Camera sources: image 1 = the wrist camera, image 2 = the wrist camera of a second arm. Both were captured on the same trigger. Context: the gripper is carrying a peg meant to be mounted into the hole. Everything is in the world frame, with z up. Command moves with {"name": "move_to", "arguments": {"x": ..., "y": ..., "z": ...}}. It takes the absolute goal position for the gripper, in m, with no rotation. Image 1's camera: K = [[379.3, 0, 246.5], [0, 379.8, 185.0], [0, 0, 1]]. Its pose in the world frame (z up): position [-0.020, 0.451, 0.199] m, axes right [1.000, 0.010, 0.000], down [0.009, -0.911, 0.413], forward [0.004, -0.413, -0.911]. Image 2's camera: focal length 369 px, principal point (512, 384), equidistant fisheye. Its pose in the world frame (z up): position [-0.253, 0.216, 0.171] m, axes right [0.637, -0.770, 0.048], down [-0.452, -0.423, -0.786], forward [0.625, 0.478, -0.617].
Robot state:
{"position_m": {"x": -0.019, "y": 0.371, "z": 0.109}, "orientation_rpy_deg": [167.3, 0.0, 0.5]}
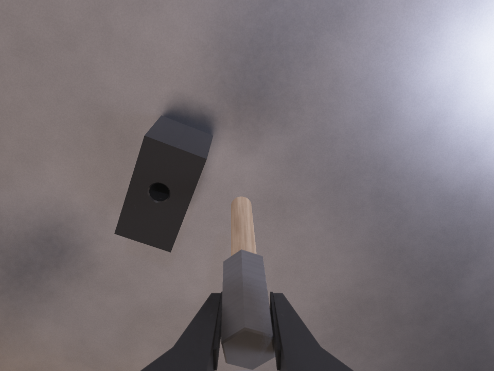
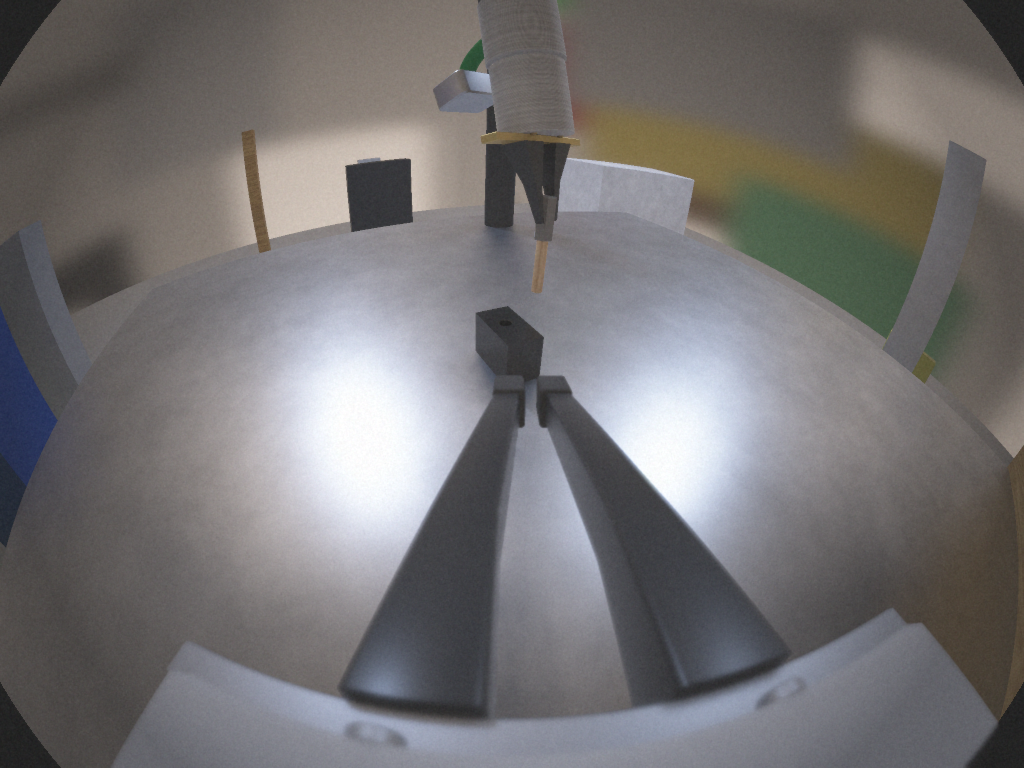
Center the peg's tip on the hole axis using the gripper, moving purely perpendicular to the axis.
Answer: {"name": "move_to", "arguments": {"x": -0.058, "y": 0.370, "z": 0.109}}

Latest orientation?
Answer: [167.3, 0.0, 0.5]
